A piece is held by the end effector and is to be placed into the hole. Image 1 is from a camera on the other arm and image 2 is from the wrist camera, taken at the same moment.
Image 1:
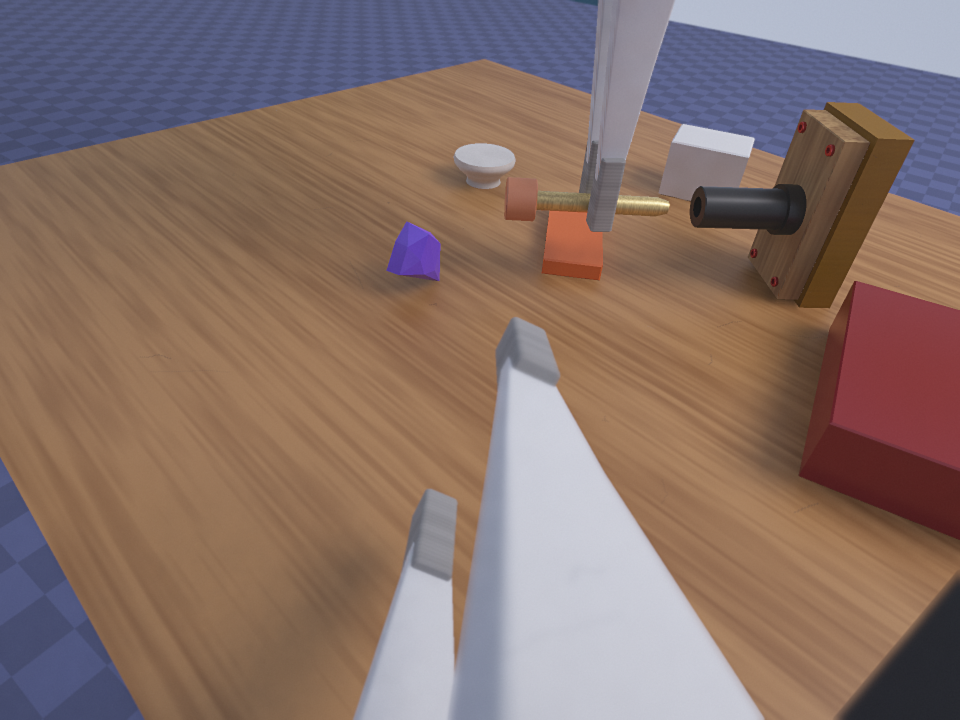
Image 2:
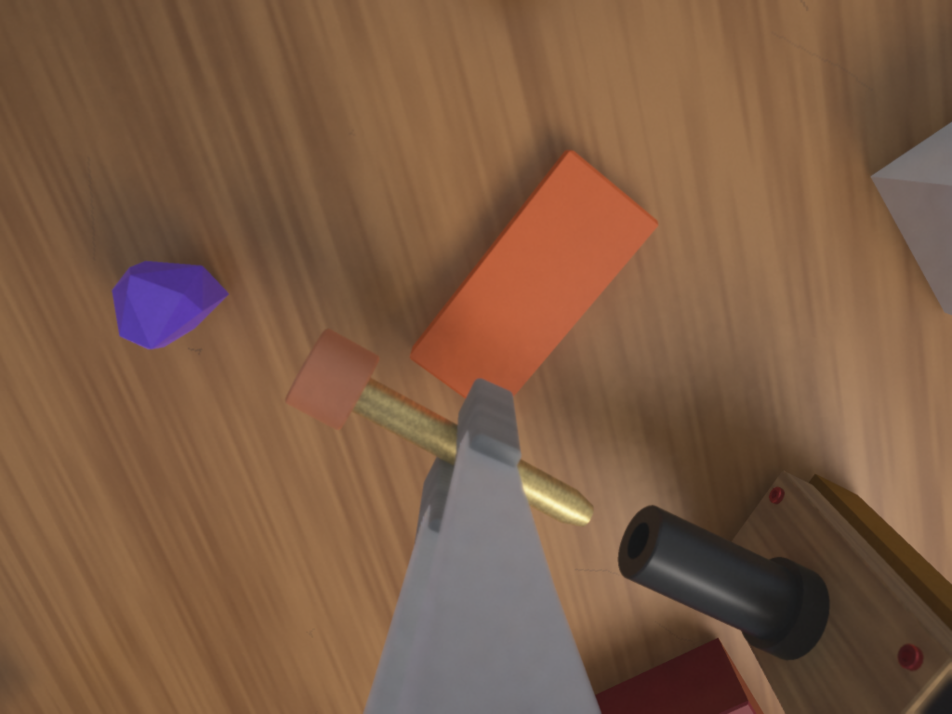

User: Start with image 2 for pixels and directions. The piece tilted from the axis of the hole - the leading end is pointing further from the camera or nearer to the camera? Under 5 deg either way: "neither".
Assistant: neither

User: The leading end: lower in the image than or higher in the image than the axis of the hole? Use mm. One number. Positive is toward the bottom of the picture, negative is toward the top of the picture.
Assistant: -0.2

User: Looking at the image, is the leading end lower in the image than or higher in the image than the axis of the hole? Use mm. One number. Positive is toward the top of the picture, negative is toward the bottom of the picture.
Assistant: 0.2

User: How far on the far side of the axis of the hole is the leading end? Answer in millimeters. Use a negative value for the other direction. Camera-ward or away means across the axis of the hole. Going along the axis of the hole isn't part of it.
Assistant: 0.6

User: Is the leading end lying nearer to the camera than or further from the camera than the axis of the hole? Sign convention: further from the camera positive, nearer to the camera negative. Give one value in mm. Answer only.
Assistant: 0.6

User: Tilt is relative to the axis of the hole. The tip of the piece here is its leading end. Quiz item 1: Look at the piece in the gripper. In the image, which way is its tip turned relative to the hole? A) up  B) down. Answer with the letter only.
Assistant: B

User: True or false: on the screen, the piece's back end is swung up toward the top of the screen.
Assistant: True
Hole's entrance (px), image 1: (697, 207)
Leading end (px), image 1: (667, 207)
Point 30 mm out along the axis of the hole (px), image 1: (627, 204)
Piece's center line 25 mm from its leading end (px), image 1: (607, 204)
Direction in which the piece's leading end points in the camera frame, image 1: [1.00, 0.05, 0.02]
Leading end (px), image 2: (586, 515)
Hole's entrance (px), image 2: (638, 540)
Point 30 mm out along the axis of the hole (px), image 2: (516, 484)
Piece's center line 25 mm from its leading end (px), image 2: (487, 462)
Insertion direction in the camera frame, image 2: [0.89, 0.43, 0.14]
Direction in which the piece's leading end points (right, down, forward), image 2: [0.86, 0.48, 0.15]
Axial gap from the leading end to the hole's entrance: 12.7 mm
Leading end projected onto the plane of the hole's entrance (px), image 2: (637, 539)
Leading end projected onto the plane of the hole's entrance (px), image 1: (696, 208)
